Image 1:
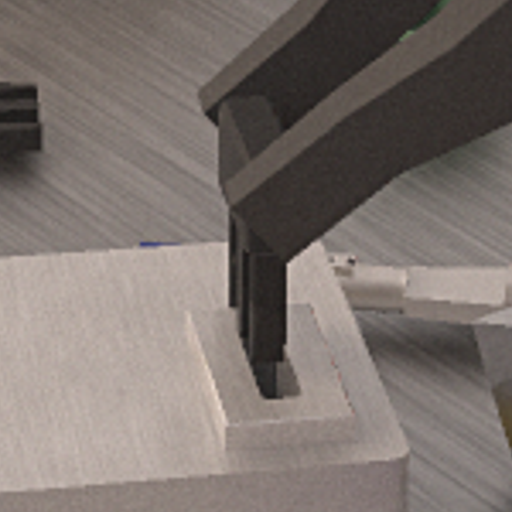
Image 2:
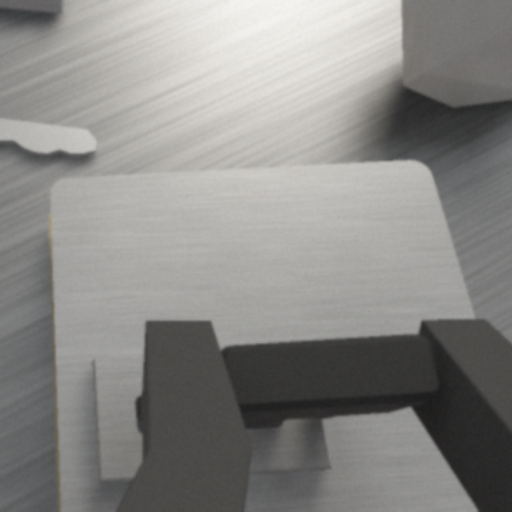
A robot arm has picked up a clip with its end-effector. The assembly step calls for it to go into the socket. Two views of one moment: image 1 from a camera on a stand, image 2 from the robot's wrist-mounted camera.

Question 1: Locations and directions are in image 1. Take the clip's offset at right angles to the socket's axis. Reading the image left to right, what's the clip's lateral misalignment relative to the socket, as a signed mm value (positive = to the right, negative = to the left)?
-2.1 mm
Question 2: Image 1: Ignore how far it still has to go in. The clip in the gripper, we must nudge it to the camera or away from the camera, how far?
To the camera, 9.9 mm.
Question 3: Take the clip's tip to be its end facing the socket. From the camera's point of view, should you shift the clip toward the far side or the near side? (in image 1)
The near side
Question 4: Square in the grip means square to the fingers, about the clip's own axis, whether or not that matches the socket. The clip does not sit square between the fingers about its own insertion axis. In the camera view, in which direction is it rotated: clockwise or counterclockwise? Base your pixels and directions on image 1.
Counterclockwise
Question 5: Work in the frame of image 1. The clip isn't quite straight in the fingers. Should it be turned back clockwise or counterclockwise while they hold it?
It should be turned back clockwise, 3 degrees.
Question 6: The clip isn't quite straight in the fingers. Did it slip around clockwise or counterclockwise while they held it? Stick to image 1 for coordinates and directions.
It slipped around counterclockwise, 3 degrees.
